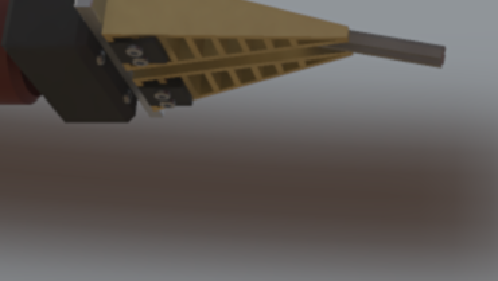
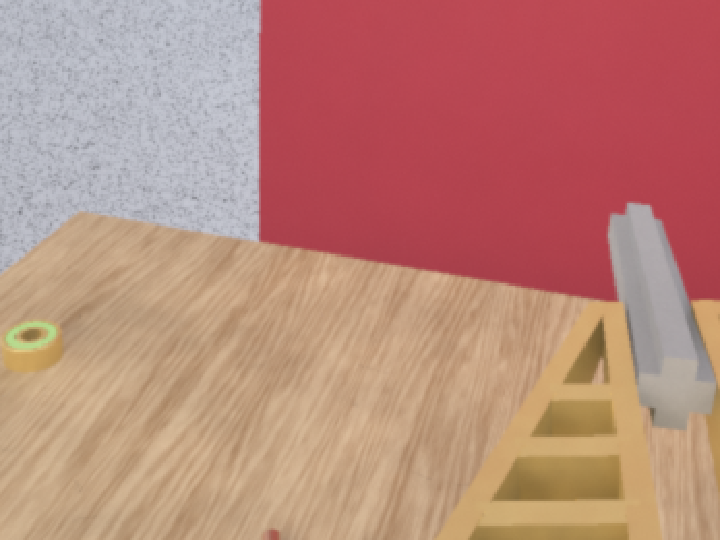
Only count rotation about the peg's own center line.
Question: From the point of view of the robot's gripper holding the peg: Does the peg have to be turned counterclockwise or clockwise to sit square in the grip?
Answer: Counterclockwise
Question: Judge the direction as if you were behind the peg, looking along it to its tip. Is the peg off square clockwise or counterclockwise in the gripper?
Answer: Clockwise
